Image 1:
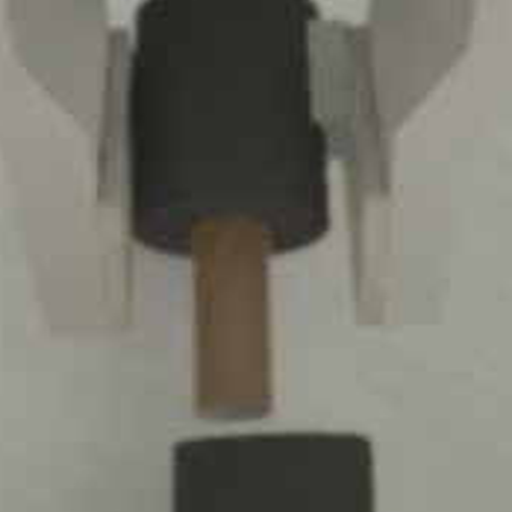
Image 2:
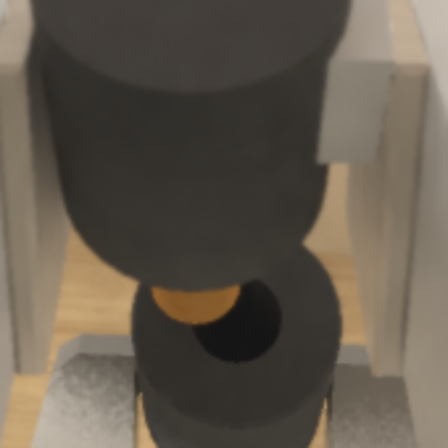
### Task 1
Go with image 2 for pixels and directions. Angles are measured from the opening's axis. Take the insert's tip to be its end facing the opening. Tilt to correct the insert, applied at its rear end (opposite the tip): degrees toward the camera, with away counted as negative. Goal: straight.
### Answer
7.1°
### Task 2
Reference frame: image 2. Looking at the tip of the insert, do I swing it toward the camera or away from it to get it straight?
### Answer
Away
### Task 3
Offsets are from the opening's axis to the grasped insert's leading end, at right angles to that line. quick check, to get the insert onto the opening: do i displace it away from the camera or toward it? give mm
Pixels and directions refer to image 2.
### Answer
toward the camera, 1.8 mm
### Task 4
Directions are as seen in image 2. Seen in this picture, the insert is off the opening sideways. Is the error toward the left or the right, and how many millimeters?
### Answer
Toward the left, 3.4 mm
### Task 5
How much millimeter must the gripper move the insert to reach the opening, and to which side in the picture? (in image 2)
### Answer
3.4 mm to the right
